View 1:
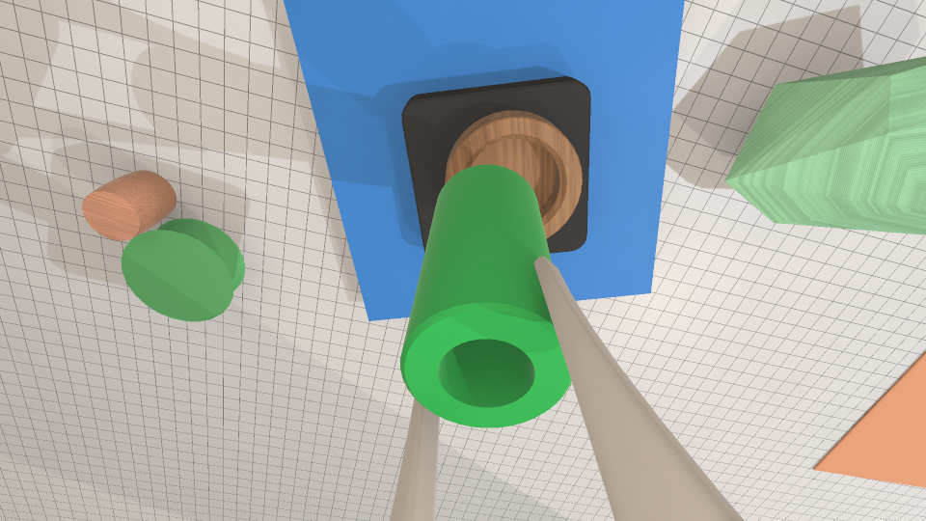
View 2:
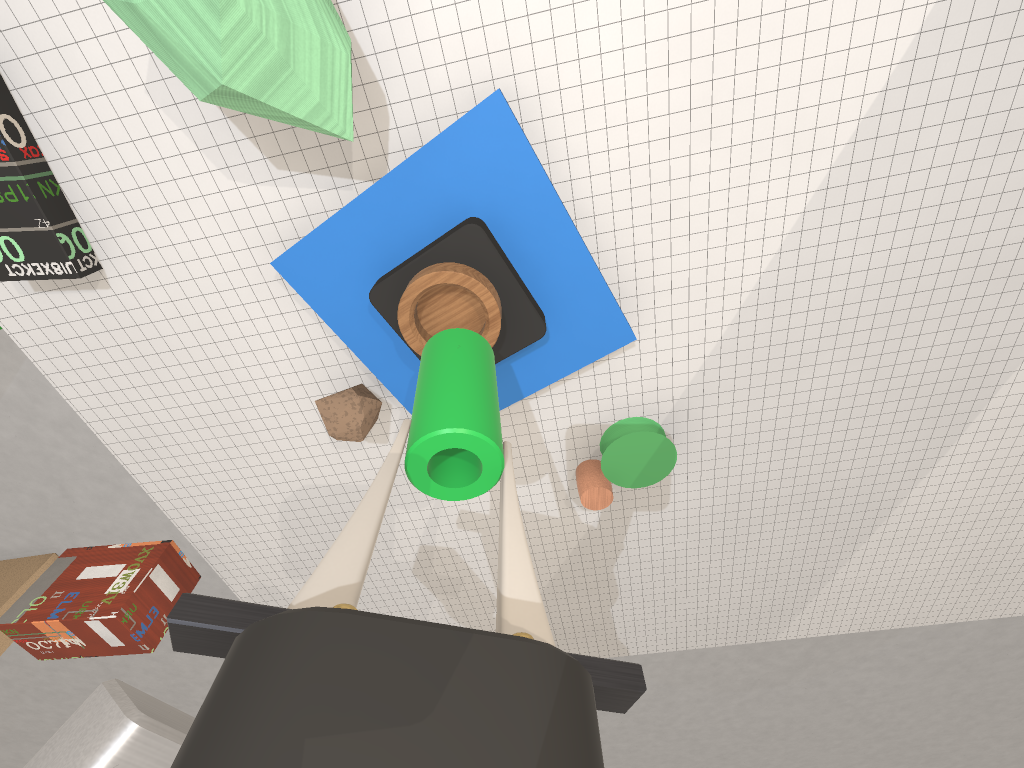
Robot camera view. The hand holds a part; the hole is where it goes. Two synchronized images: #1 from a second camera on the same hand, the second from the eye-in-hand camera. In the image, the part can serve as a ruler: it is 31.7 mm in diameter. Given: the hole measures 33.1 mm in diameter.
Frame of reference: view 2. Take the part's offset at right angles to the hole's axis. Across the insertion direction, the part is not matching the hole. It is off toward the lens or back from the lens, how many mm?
Back from the lens, 7 mm.
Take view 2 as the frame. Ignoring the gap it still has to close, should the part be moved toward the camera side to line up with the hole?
Yes
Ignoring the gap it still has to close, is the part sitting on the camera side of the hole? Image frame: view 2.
No
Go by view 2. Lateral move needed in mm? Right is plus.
-8 mm
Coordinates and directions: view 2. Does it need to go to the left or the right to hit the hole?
left
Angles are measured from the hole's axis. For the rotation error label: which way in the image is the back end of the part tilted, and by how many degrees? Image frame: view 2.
Right, 4.8°
